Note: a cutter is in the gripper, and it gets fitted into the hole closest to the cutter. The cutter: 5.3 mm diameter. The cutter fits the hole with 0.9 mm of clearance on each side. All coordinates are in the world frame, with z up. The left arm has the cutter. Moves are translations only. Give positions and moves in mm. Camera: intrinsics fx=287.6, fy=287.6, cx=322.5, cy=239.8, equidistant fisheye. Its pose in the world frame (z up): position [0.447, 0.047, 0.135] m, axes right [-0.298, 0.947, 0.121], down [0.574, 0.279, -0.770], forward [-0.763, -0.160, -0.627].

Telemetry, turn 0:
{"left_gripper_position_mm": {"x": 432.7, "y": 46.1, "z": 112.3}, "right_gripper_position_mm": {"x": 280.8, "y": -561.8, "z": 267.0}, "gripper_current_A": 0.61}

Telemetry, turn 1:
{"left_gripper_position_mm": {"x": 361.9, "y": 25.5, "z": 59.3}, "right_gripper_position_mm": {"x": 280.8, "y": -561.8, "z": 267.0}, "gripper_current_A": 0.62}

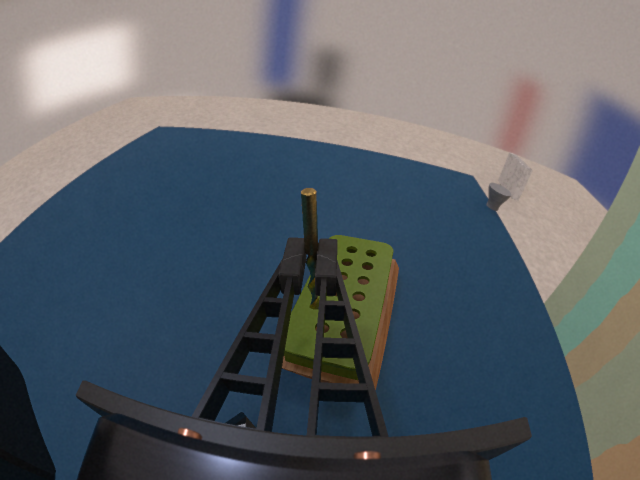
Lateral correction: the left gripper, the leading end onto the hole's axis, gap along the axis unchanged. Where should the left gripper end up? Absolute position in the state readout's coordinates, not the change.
{"x": 363.7, "y": 29.4, "z": 59.8}
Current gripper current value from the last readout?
0.62 A
